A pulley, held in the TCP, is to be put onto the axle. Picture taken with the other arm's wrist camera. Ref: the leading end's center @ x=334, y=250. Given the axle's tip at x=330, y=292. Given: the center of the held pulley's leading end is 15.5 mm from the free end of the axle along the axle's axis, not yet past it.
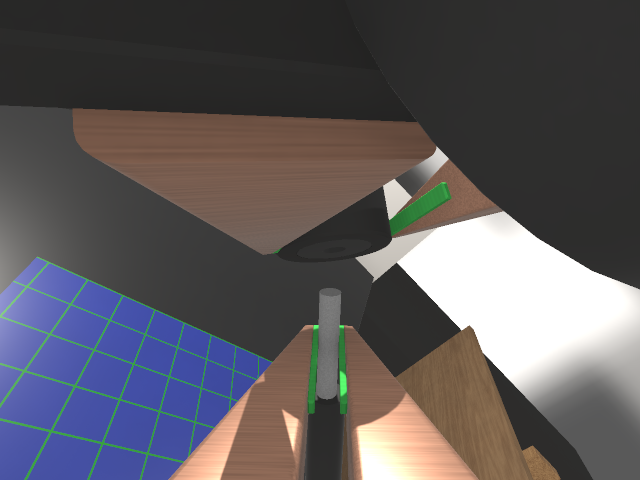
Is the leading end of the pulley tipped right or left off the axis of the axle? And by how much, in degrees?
right, 9°

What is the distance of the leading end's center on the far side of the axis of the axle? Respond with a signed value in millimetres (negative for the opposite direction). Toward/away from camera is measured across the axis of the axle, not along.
-1.4

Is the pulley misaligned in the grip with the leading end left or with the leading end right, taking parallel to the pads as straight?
left

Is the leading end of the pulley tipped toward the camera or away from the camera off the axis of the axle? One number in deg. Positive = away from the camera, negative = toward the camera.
-28

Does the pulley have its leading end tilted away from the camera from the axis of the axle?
no
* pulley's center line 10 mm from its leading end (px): x=330, y=221
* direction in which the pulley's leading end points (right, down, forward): [0.12, 0.96, -0.25]
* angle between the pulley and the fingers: 88°
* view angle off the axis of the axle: 68°
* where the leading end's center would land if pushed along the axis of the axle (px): x=332, y=293
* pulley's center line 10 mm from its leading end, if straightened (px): x=335, y=220
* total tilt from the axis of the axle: 30°
